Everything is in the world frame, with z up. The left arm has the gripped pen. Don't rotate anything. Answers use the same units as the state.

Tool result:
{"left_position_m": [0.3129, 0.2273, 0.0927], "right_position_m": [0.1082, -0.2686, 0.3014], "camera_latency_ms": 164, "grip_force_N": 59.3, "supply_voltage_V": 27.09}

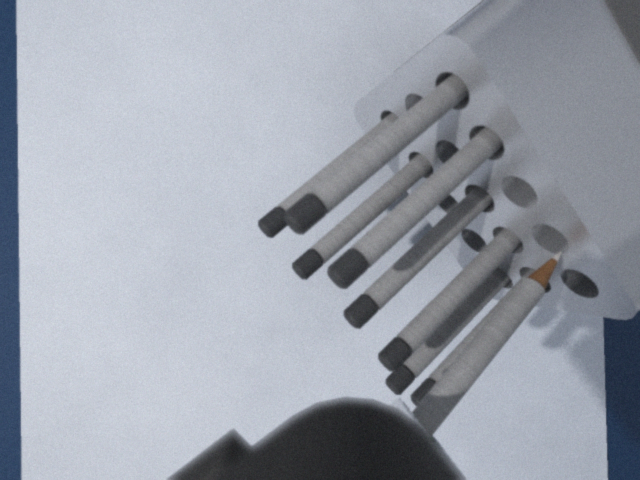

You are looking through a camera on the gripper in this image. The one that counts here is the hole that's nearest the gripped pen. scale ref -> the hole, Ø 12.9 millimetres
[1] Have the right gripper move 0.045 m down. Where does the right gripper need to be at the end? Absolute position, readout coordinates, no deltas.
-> [0.1082, -0.2686, 0.2564]
